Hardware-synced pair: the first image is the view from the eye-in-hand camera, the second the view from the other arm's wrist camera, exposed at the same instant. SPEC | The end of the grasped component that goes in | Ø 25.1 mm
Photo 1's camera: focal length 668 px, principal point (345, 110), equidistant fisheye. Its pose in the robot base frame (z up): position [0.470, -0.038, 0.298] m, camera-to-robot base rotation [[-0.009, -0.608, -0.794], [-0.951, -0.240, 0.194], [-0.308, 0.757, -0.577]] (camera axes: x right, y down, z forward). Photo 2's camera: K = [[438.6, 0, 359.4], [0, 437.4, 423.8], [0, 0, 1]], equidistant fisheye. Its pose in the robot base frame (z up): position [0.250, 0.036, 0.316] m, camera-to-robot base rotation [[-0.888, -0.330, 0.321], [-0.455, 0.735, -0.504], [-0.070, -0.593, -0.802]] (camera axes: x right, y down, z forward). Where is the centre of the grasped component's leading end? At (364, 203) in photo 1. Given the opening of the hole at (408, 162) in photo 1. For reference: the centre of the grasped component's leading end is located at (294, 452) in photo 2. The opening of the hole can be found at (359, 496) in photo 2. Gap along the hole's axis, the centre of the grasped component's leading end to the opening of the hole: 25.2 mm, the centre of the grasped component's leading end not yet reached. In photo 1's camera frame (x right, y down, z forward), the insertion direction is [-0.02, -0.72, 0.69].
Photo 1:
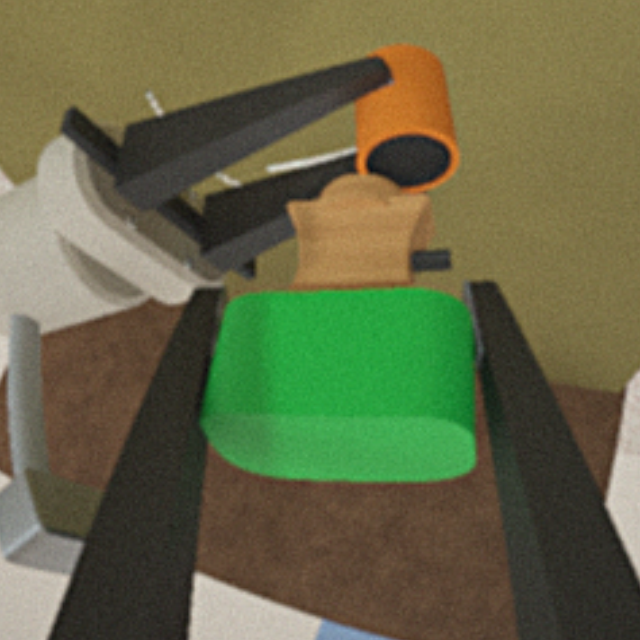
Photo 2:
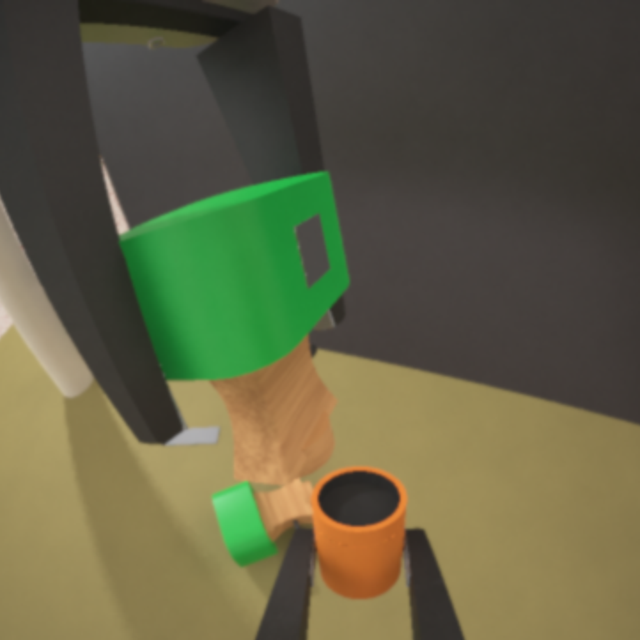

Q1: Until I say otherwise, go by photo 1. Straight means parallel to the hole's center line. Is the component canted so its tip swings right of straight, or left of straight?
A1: Right

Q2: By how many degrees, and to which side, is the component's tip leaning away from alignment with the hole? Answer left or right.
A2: 5.8 degrees, right

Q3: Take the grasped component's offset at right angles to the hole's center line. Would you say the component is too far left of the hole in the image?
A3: Yes

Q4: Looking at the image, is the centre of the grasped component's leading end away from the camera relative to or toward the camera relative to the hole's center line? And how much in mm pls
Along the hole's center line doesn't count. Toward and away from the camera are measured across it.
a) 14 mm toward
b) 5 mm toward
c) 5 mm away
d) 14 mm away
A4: a

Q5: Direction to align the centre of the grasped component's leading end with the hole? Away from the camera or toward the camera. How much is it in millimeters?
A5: 14 mm away

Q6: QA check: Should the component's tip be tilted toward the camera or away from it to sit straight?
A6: The tip should be tilted 6.9° toward the camera.

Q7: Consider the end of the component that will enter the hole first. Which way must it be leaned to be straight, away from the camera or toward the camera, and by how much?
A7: Toward the camera, 6.9°

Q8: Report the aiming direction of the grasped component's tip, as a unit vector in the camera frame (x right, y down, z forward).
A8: [0.09, -0.64, 0.76]

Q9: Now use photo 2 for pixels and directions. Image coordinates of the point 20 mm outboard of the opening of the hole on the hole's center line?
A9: (358, 450)

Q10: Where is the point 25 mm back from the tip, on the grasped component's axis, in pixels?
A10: (271, 380)

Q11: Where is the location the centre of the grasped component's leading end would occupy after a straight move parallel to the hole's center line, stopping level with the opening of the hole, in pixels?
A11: (302, 512)

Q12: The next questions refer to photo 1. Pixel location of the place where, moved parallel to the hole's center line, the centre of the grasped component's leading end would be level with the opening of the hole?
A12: (360, 136)

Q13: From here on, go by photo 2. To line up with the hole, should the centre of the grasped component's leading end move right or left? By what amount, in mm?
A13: 19 mm right

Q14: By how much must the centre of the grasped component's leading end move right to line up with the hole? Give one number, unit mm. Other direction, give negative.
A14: 19
